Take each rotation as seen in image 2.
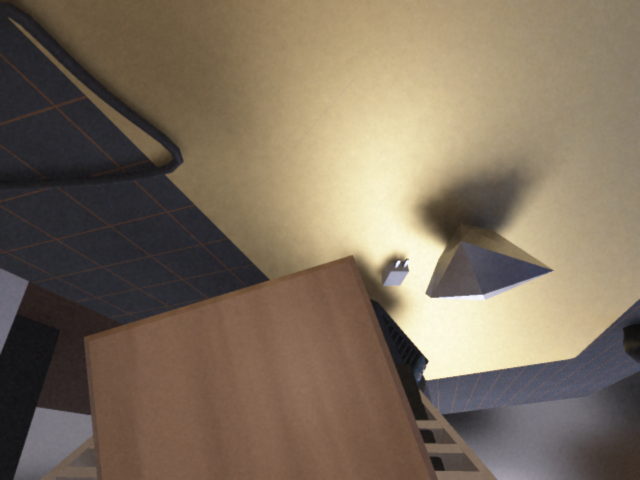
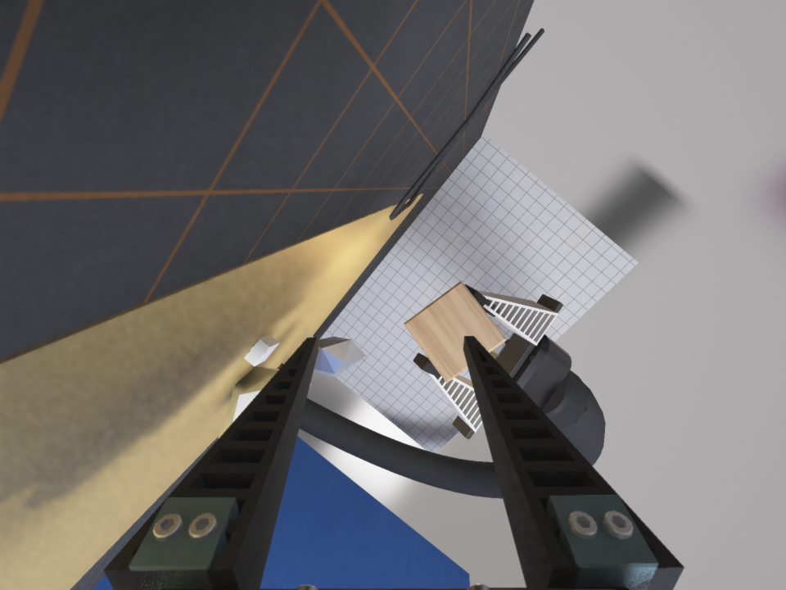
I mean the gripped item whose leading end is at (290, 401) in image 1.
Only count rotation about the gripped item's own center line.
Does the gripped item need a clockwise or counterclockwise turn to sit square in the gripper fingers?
counterclockwise
